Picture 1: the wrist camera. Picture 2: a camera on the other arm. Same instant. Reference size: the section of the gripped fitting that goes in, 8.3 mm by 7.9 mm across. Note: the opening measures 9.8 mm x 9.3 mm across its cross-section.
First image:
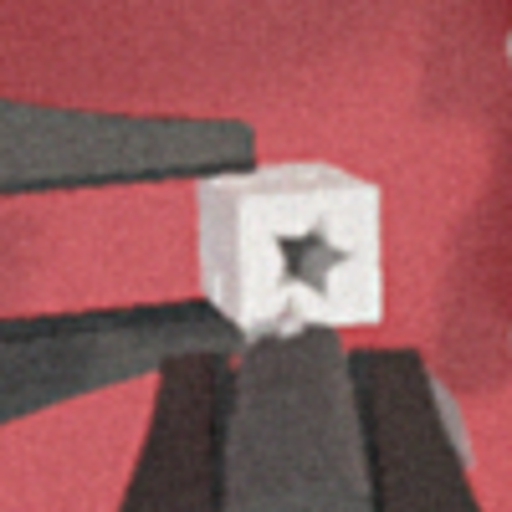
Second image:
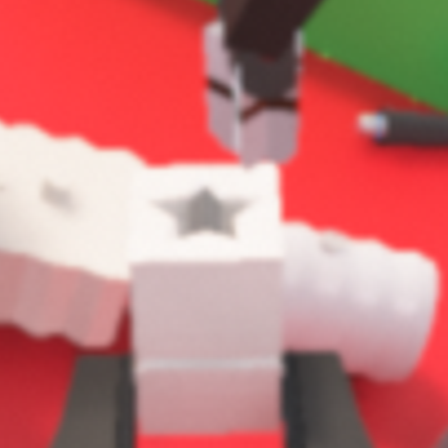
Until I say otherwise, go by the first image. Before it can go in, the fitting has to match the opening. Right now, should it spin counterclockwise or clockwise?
clockwise
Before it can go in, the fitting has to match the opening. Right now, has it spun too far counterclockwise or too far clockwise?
counterclockwise
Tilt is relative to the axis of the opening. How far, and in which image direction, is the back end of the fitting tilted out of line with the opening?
13.8° to the left
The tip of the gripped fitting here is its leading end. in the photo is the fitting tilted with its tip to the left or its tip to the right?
right
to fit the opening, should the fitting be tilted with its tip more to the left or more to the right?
left
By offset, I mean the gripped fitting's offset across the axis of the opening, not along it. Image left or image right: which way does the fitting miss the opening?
Image left
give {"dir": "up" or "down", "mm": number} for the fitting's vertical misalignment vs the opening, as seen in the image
{"dir": "down", "mm": 5.1}
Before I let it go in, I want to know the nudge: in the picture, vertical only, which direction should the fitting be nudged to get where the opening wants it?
Up
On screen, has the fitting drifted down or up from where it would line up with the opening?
Down
